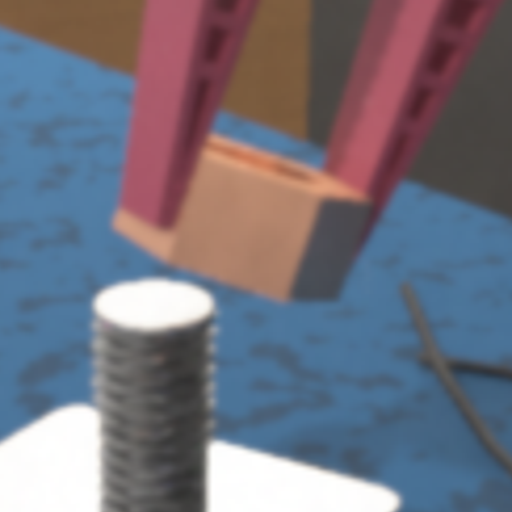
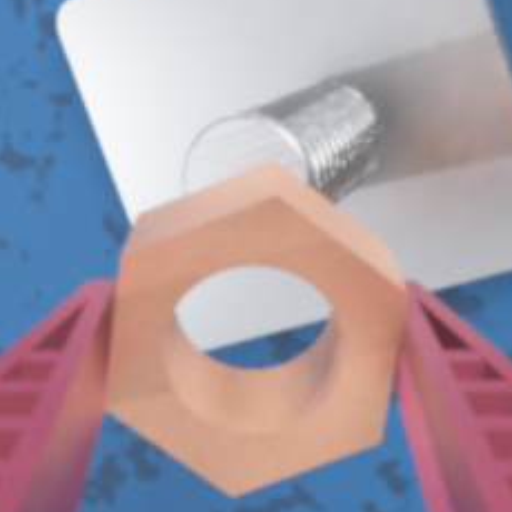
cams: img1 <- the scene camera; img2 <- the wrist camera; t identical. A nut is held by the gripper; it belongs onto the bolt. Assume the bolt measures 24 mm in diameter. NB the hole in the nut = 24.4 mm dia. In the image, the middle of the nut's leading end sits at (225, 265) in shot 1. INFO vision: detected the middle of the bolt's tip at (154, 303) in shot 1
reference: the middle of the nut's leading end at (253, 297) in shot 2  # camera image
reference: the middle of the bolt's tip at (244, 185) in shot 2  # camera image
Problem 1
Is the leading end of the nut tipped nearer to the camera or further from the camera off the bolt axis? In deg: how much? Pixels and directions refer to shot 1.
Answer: Nearer, 11°
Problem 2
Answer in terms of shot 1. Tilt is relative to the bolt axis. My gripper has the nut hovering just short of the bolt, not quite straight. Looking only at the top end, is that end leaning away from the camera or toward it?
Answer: Away from the camera.
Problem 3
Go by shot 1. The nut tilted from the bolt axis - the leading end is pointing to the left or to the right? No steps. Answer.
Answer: Left
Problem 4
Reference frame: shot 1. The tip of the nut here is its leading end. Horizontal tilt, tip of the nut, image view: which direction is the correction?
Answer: Right
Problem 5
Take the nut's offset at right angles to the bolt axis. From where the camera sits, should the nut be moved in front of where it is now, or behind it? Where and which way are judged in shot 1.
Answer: behind
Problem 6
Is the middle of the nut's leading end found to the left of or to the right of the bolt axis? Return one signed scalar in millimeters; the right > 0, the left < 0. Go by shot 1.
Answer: 13.3
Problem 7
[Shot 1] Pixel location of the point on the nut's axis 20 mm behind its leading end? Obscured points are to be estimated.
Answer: (260, 164)
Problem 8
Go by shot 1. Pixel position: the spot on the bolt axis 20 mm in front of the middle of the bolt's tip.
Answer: (154, 204)
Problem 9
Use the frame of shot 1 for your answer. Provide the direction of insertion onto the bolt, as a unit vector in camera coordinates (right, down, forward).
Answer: [-0.01, 0.94, 0.34]
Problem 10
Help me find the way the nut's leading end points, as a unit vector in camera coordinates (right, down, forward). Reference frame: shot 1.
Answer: [-0.32, 0.94, 0.15]
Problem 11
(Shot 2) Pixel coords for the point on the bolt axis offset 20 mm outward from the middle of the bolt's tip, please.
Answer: (194, 214)
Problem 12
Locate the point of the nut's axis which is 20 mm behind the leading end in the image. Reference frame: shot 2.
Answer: (253, 350)
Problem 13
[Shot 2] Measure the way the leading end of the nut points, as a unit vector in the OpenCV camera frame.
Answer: [0.00, -0.24, 0.97]
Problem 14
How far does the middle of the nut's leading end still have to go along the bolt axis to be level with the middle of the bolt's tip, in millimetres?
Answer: 11.1 mm
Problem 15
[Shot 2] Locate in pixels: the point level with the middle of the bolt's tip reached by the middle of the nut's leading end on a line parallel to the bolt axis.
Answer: (277, 276)
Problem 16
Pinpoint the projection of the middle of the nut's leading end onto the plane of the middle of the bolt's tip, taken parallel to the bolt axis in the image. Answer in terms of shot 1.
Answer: (224, 321)
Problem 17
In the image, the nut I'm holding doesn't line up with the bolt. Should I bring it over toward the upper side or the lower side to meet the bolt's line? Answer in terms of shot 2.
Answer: upper
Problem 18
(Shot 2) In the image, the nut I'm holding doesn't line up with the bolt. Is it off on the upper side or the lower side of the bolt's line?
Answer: lower
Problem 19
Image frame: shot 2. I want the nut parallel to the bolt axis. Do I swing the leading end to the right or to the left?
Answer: Right
